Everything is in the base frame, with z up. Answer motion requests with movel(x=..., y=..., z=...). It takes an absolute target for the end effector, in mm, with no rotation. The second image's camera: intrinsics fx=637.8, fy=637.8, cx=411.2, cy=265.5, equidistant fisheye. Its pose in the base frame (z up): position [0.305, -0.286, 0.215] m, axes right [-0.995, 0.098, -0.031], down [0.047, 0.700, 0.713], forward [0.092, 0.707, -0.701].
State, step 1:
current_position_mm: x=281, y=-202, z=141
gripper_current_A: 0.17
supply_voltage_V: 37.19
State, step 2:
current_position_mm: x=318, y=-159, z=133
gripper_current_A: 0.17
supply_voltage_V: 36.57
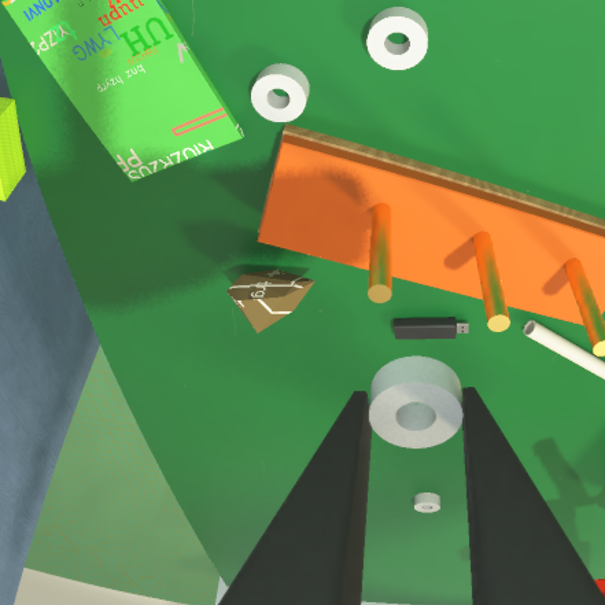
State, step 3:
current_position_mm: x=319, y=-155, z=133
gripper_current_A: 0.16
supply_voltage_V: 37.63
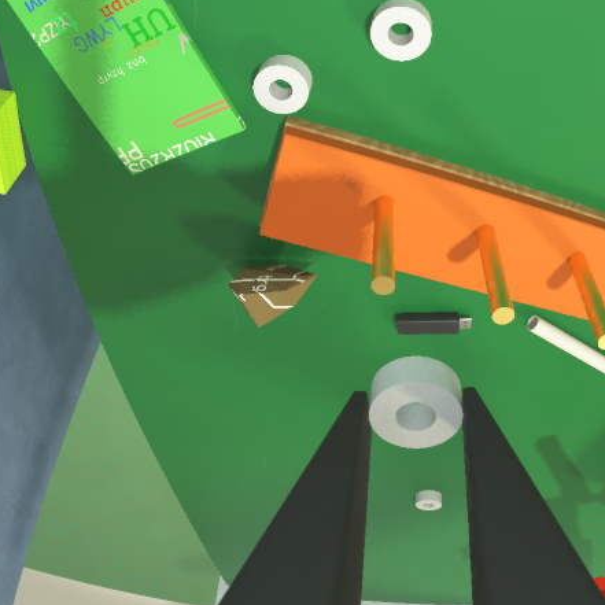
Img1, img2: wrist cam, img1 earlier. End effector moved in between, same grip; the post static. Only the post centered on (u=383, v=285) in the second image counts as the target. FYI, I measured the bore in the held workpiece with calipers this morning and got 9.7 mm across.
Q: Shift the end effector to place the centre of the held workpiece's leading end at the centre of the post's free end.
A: movel(x=335, y=-124, z=68)
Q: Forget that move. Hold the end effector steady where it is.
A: movel(x=319, y=-155, z=133)
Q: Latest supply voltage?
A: 37.63 V
